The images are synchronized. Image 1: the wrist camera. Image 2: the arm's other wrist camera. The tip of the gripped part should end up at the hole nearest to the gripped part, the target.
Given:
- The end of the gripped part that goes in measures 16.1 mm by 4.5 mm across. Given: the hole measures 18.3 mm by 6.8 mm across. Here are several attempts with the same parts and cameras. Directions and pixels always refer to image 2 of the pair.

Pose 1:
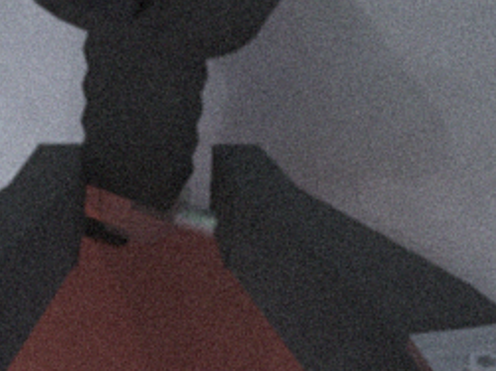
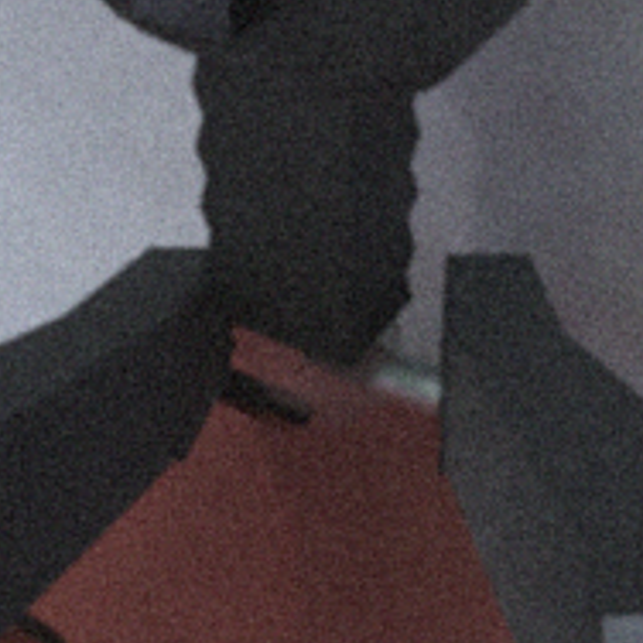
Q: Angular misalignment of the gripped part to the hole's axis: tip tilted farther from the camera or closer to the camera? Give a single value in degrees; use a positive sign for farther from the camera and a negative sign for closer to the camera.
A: 2
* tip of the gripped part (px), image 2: (313, 405)
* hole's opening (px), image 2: (252, 396)
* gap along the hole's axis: 3 mm

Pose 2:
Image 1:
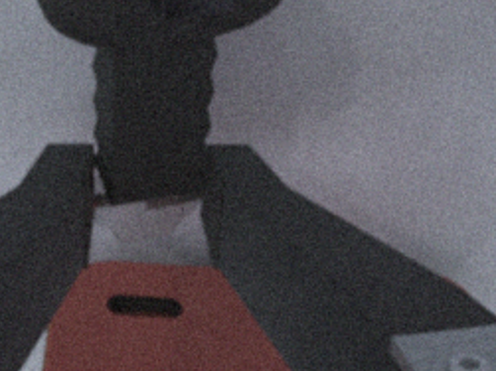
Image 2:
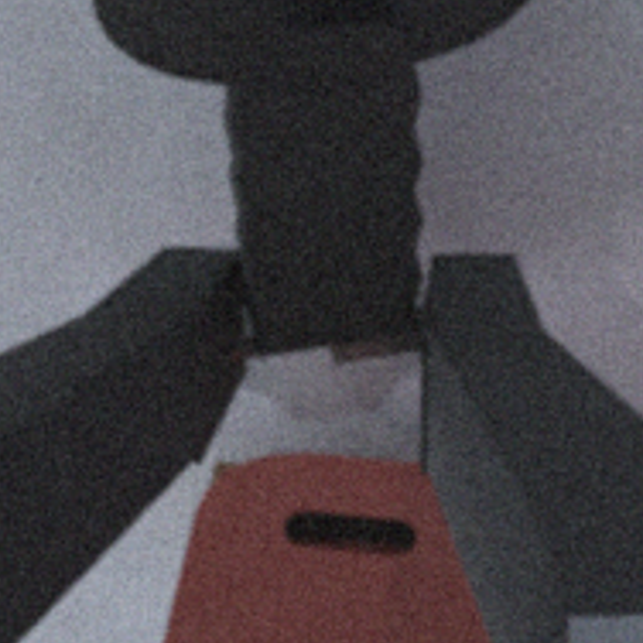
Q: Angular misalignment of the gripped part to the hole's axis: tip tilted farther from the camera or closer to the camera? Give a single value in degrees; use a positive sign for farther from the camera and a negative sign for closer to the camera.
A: 0
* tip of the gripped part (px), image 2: (335, 407)
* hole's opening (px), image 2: (350, 532)
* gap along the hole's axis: 24 mm

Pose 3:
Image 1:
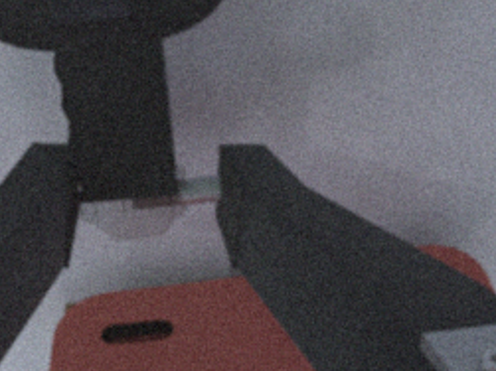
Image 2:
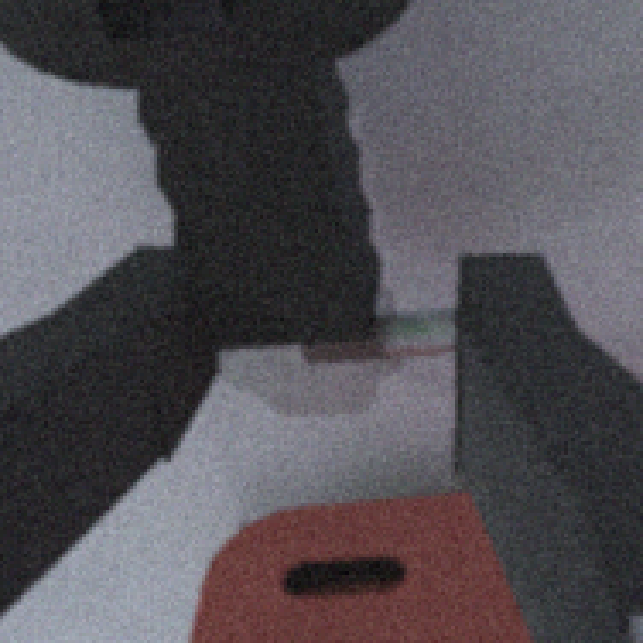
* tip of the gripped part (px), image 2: (322, 406)
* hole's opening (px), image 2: (343, 577)
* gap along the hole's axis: 34 mm

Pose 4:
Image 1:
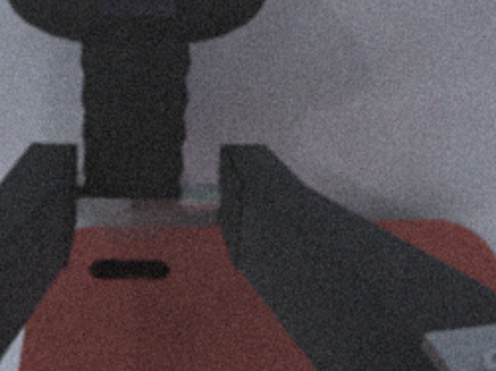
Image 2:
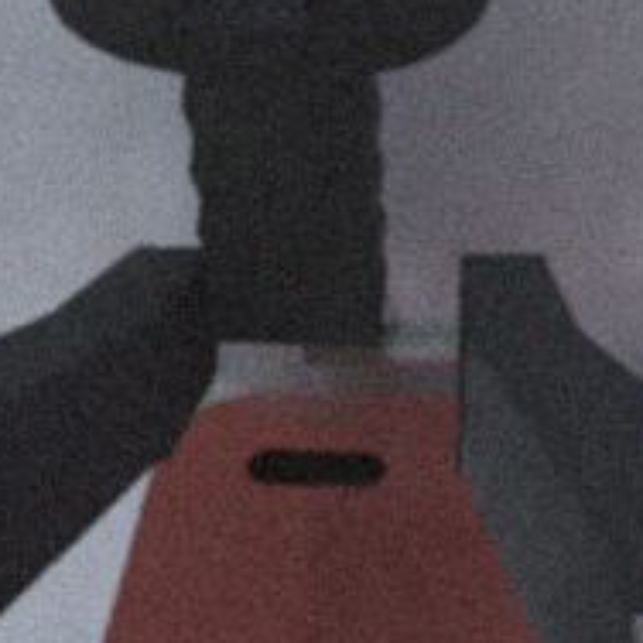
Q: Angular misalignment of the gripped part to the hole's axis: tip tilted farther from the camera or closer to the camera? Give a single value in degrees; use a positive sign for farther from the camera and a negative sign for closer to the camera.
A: 0
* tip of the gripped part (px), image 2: (310, 406)
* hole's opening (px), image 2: (315, 468)
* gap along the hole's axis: 11 mm
